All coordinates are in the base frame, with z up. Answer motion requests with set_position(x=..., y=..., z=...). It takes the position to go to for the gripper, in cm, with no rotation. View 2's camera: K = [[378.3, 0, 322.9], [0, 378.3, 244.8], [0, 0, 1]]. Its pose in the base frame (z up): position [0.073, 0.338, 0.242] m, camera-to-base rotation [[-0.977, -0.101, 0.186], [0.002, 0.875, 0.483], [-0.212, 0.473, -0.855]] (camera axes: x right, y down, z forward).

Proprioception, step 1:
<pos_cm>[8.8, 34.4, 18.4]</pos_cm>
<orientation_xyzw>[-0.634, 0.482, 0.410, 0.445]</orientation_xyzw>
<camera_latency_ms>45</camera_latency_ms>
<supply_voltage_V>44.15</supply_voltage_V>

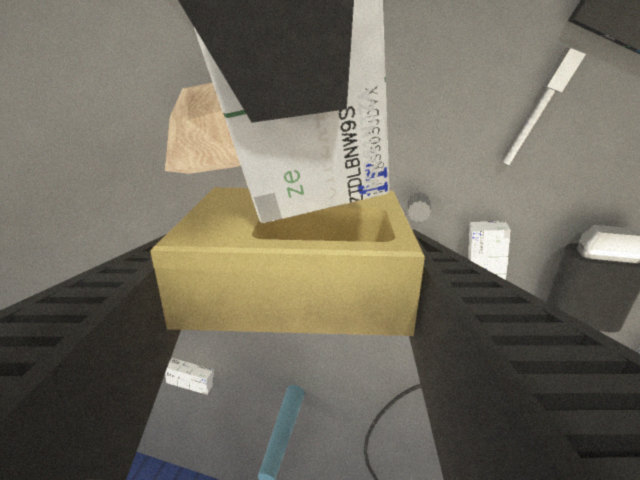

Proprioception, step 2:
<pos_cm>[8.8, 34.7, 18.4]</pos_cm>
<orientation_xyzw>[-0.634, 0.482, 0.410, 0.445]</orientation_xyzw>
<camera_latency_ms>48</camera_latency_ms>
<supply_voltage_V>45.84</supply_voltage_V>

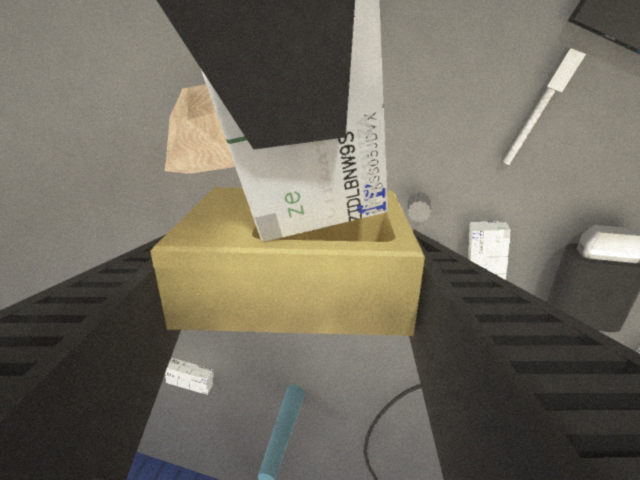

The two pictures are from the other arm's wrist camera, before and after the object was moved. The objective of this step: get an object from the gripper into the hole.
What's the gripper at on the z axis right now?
18.4

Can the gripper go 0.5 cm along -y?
set_position(x=8.8, y=34.2, z=18.4)

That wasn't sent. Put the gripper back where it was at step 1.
set_position(x=8.8, y=34.4, z=18.4)

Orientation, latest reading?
[-0.634, 0.482, 0.410, 0.445]
